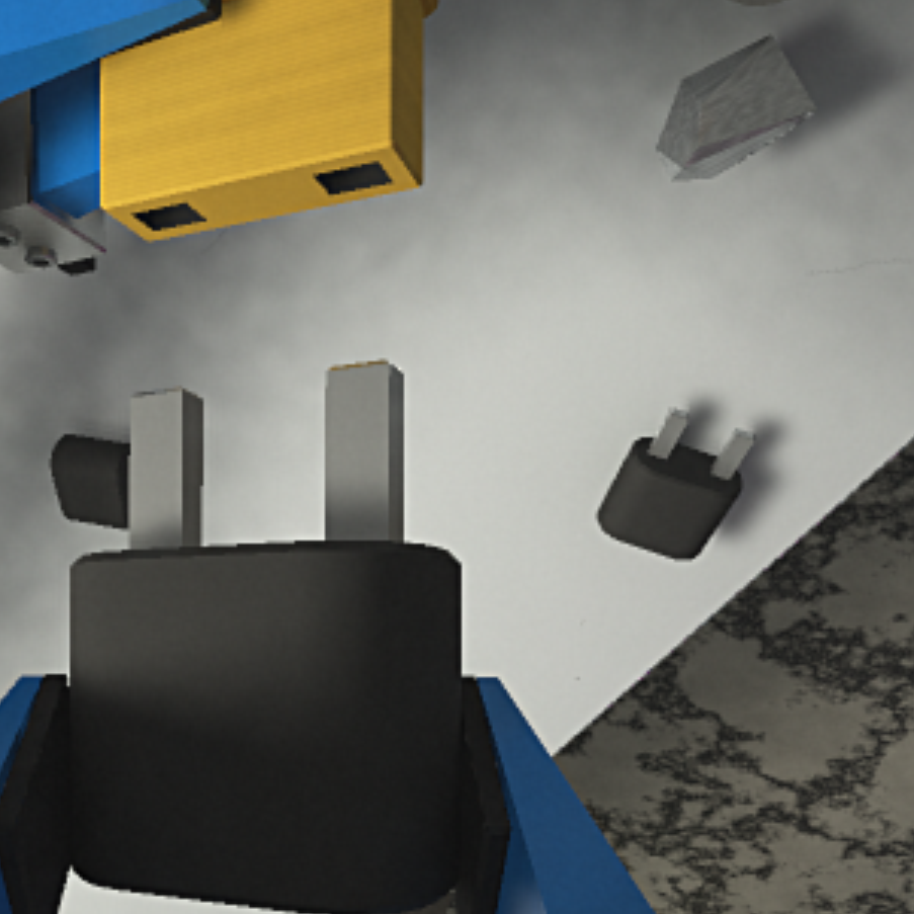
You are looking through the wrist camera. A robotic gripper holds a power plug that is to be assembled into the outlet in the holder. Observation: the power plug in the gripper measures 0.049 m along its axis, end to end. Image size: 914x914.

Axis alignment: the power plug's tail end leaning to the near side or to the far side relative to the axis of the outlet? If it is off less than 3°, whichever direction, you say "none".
none
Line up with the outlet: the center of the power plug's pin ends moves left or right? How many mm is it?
left, 0.4 mm
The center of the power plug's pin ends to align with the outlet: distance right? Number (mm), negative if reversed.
-0.4
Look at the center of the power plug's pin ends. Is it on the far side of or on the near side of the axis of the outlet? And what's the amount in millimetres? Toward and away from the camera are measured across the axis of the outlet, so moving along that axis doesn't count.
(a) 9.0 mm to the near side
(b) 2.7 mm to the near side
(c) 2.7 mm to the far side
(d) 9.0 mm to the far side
a
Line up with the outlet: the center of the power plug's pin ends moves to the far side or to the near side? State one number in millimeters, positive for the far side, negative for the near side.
+9.0
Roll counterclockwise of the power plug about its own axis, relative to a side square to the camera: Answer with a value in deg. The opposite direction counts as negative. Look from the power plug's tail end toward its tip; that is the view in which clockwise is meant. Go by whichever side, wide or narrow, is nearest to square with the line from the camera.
+28
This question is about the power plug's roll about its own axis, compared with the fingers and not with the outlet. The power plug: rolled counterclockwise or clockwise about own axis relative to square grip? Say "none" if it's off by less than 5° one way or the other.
counterclockwise
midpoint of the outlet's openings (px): (257, 199)
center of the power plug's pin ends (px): (261, 381)
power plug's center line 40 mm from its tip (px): (259, 787)
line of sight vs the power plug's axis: 74°
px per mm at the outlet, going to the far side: 4.4
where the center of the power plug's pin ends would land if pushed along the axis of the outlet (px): (261, 156)
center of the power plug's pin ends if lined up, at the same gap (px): (256, 404)
